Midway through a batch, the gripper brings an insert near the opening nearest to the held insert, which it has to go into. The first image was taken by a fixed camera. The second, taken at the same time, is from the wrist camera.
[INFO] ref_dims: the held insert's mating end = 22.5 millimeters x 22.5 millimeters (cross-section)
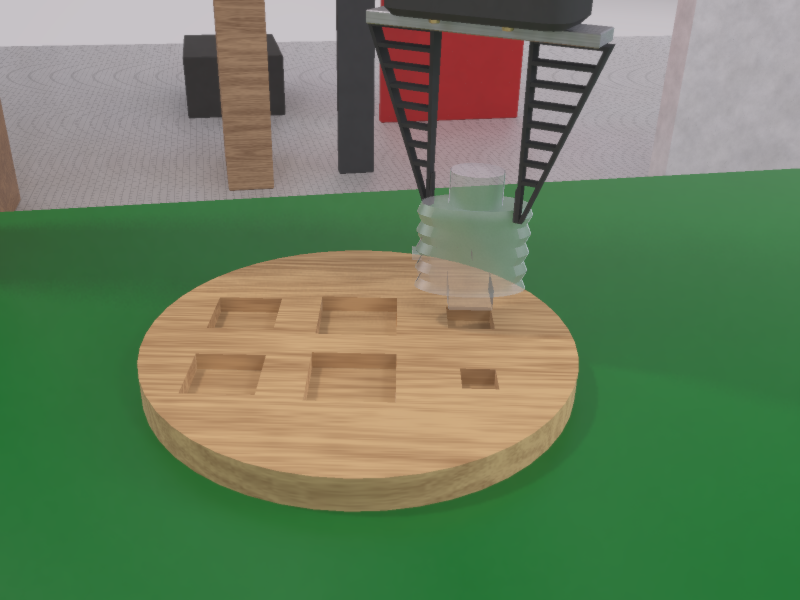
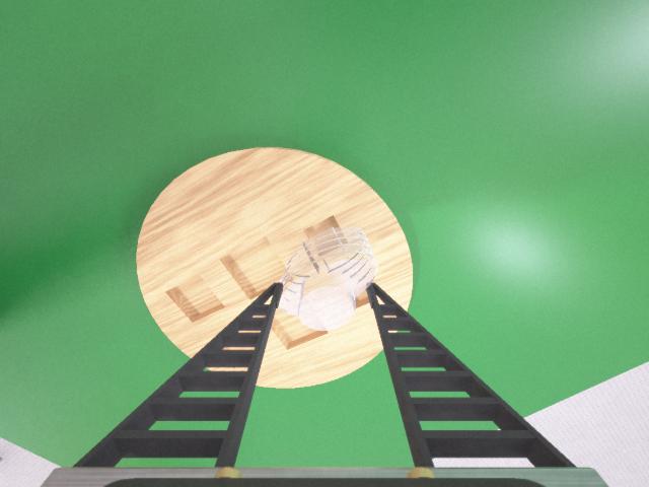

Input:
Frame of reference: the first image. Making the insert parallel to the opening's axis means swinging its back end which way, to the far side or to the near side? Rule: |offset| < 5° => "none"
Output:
none
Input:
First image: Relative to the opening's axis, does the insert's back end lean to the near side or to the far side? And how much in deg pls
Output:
far side, 0.1°
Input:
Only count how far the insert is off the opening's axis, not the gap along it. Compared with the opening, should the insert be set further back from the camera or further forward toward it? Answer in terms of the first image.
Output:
Further back
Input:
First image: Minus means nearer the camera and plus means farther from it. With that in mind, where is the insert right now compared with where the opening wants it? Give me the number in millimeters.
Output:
-3 mm
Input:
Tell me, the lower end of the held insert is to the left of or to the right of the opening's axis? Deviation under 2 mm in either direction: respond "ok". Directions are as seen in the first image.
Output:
ok
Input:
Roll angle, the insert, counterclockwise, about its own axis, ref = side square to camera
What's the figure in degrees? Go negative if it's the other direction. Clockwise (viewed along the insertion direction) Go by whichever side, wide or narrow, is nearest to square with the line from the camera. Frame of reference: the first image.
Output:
6.0
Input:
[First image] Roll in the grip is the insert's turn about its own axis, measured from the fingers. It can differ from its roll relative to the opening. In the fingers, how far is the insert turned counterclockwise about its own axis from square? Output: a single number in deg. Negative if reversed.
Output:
27.5
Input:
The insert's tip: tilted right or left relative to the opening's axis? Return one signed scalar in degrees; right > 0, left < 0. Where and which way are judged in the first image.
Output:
-0.1
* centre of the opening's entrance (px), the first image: (469, 317)
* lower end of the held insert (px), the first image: (468, 300)
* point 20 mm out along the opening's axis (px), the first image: (472, 283)
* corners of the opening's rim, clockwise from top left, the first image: (445, 306), (490, 307), (495, 329), (448, 328)
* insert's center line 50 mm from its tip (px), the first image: (475, 210)
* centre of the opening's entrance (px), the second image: (325, 236)
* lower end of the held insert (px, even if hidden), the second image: (325, 246)
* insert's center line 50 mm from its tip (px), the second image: (326, 284)
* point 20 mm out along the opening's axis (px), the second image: (326, 247)
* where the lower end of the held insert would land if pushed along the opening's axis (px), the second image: (325, 240)
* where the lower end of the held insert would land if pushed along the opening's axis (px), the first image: (467, 319)
